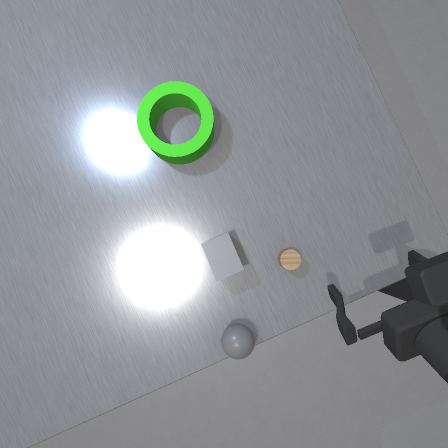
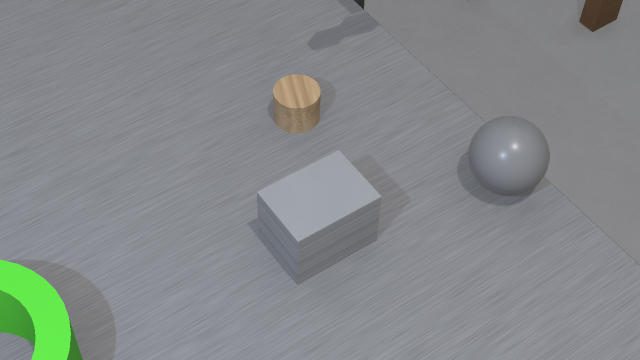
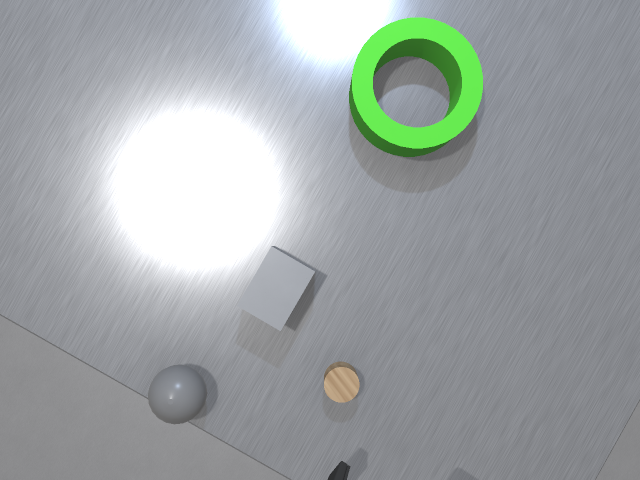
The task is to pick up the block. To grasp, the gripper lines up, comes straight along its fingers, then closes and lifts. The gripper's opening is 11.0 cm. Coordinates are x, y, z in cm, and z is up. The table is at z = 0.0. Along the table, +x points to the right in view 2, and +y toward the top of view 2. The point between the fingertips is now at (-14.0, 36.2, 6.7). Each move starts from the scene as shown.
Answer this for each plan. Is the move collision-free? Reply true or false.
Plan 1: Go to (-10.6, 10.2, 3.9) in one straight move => false
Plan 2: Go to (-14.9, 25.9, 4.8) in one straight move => true
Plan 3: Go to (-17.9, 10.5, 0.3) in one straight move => false
